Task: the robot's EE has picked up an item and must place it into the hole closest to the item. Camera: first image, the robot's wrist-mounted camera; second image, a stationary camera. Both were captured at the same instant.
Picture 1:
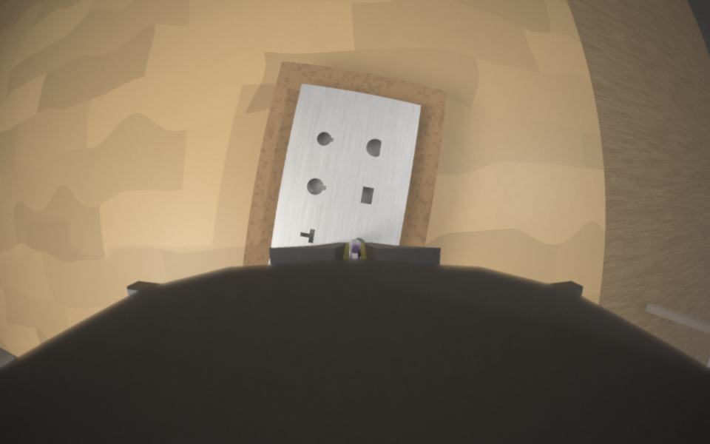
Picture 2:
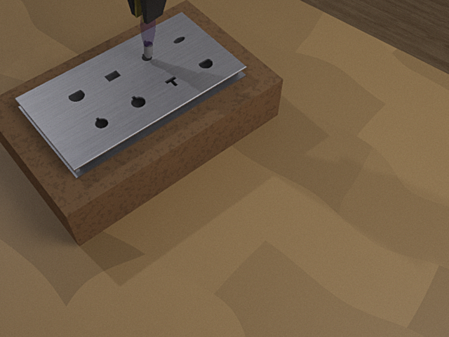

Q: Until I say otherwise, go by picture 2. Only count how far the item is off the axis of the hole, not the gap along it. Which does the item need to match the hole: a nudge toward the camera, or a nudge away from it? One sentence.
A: It needs a nudge away from the camera.
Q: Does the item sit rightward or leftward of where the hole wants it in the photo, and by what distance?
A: Rightward, 1 mm
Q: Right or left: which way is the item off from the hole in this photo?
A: It's off to the right.
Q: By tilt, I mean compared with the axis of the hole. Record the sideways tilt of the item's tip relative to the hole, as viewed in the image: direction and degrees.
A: Left, 5°
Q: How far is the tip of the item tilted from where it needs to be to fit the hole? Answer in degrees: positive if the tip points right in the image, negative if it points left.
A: -5°
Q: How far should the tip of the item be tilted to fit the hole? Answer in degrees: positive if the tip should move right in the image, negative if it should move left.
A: +5°
